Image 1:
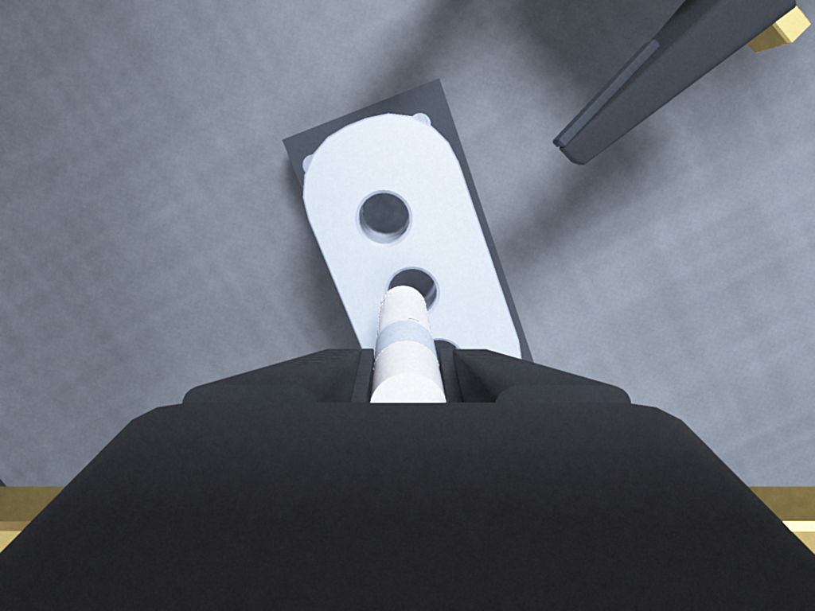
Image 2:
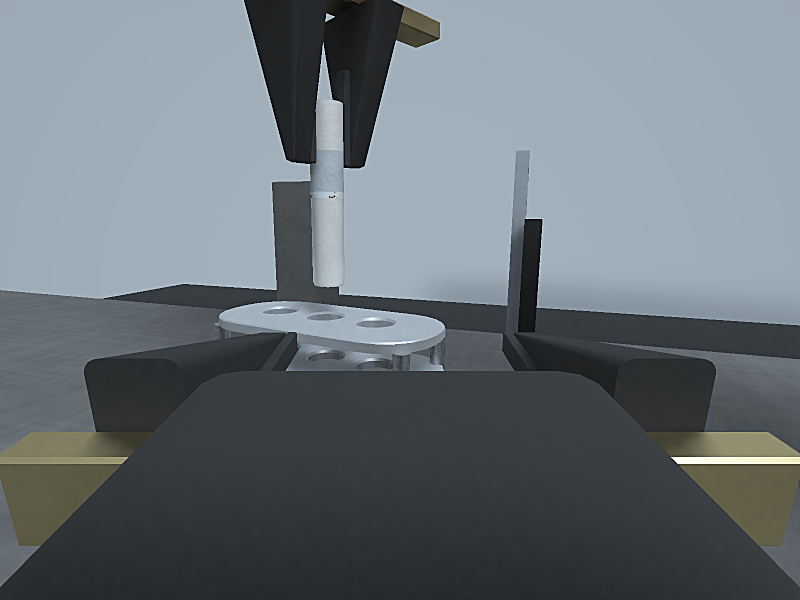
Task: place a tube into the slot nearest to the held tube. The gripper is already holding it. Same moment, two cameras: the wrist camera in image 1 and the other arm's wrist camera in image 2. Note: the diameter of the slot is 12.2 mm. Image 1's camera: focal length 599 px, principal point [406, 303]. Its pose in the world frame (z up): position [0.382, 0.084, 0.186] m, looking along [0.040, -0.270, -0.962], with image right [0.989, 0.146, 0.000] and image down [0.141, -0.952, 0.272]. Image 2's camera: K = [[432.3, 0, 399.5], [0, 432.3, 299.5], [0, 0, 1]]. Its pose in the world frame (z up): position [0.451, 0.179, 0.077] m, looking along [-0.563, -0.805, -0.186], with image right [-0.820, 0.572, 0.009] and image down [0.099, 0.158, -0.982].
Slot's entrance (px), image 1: [412, 293]
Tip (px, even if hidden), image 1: [402, 307]
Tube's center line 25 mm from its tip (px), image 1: [404, 339]
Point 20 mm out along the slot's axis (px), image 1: [413, 317]
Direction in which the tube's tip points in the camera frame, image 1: [-0.02, -0.24, 0.97]
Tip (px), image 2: [328, 284]
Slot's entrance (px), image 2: [324, 315]
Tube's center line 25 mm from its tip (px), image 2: [327, 209]
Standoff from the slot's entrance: 10.5 mm
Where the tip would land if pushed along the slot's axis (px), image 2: [329, 314]
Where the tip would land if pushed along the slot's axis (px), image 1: [403, 295]
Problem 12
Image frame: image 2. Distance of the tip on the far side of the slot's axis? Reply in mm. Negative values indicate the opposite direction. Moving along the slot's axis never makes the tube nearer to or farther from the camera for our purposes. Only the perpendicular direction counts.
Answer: +1.6
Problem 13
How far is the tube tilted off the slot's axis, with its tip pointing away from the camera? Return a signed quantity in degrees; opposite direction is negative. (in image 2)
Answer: +2
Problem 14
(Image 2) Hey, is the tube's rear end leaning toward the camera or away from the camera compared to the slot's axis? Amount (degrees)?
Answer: Toward, 2°
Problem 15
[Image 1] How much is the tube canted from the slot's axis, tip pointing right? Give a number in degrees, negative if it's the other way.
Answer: -1
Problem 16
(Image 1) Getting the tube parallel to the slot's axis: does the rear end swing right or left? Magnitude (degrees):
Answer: Left, 1°
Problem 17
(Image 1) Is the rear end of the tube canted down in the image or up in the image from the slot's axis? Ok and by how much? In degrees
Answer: Up, 2°
